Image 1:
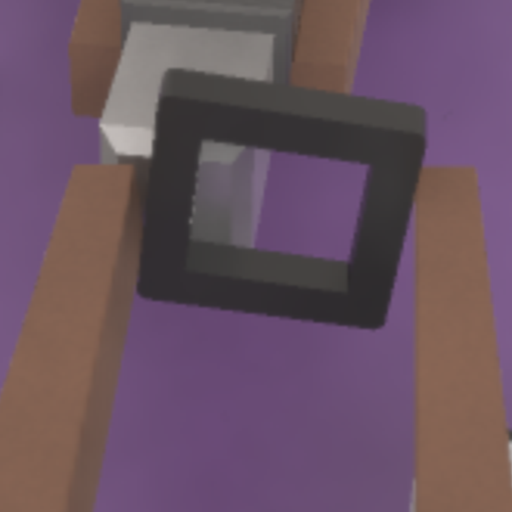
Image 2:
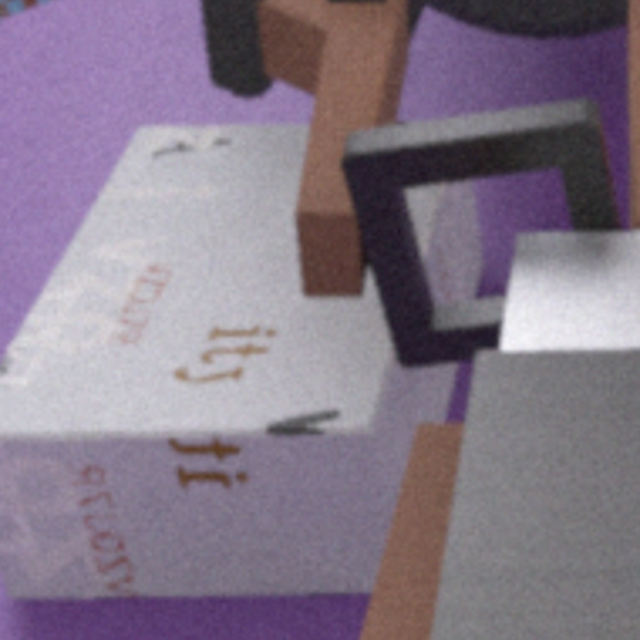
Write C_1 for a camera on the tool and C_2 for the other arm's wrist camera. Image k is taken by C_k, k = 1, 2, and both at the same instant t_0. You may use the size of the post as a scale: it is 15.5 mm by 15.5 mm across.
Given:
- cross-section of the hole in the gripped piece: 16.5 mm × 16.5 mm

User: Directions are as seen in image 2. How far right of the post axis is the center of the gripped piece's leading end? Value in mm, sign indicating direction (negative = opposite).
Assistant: -11.2
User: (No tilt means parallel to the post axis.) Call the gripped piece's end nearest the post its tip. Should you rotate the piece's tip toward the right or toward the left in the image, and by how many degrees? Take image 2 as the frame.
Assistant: Toward the left, 1.9°
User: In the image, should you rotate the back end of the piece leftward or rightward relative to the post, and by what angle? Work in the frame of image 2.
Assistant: Rightward, 1.9°
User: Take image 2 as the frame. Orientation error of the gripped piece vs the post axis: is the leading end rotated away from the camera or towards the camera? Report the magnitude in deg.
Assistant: 2.2 degrees towards
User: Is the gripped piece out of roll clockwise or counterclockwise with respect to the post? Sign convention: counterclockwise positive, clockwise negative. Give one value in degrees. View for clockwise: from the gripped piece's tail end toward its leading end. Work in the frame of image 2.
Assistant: -6.4
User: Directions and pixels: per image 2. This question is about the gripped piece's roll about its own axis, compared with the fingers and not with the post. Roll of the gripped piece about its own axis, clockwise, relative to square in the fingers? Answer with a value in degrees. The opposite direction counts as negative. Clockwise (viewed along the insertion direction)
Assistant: 10.3
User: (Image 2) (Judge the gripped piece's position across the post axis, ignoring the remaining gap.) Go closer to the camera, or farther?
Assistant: Farther.
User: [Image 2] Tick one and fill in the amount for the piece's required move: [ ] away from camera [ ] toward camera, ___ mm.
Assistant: Away from camera, 1.9 mm
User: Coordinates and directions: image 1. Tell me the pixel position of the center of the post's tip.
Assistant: [175, 204]
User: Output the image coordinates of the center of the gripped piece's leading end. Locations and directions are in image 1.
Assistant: [280, 188]
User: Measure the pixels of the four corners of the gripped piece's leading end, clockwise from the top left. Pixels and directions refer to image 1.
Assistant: [163, 63], [428, 104], [384, 299], [141, 266]
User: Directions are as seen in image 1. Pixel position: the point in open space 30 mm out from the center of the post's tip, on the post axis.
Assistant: [126, 403]
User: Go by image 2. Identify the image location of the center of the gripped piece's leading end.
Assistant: [493, 251]
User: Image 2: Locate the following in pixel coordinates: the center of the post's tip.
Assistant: [601, 286]
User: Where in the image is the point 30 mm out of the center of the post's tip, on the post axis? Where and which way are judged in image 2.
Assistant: [612, 143]
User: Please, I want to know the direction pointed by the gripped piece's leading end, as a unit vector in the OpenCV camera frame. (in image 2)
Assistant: [0.07, 0.61, -0.79]
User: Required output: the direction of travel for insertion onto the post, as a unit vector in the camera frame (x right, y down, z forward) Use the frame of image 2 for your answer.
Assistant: [0.03, 0.64, -0.77]
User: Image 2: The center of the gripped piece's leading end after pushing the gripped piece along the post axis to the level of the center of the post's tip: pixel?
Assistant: [493, 257]
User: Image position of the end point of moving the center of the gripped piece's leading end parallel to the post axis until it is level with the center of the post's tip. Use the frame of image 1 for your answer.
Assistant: [281, 182]
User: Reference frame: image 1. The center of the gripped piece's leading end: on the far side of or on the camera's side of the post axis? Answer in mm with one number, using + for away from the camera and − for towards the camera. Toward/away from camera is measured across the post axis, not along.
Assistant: -5.4
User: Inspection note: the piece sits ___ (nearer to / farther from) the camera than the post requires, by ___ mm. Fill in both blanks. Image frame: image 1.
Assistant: Nearer to, 5.4 mm
